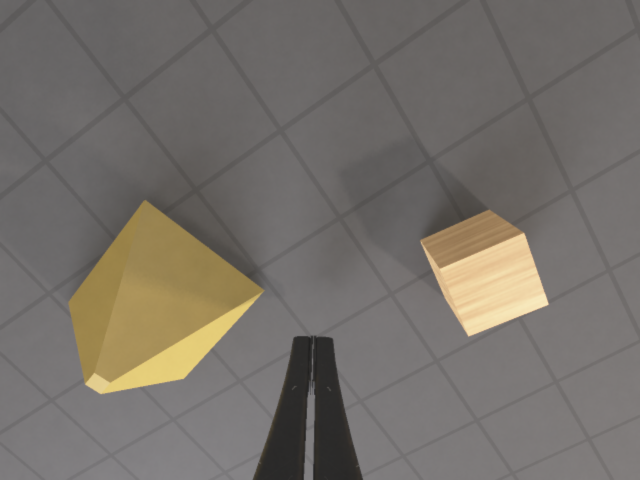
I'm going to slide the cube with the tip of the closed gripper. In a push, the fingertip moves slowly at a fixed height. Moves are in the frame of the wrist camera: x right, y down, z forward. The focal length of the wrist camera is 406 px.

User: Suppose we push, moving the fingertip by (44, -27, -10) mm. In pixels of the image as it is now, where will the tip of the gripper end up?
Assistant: (471, 252)

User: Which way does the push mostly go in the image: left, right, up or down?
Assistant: right

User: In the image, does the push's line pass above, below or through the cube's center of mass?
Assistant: Above it

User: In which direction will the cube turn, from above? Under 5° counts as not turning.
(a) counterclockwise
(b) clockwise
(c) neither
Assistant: b
